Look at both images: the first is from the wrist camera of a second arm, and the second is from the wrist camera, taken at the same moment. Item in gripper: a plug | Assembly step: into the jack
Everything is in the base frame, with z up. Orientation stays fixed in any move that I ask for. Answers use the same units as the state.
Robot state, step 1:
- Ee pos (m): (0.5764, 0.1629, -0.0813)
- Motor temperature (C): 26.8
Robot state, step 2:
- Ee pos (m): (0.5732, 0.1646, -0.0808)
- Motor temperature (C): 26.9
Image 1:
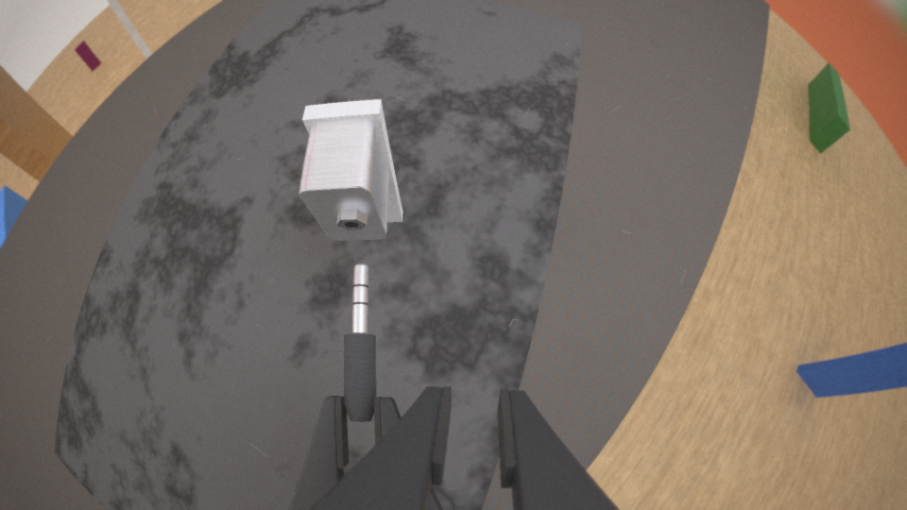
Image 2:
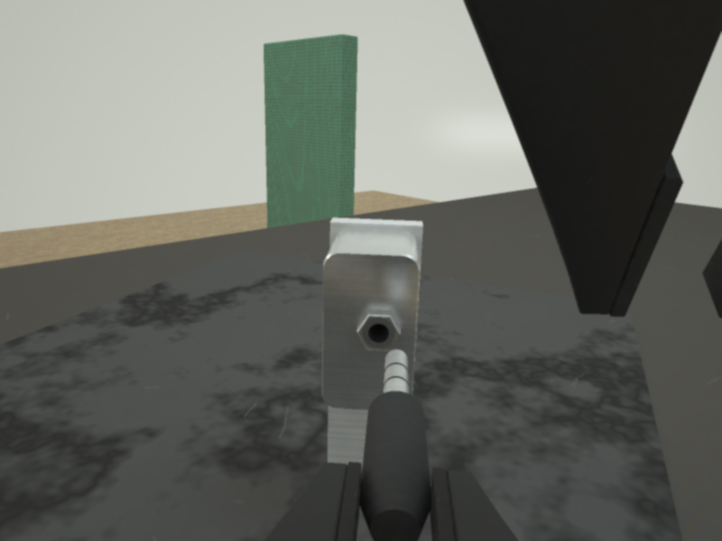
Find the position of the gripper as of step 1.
(0.5764, 0.1629, -0.0813)
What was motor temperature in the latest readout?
26.9 C
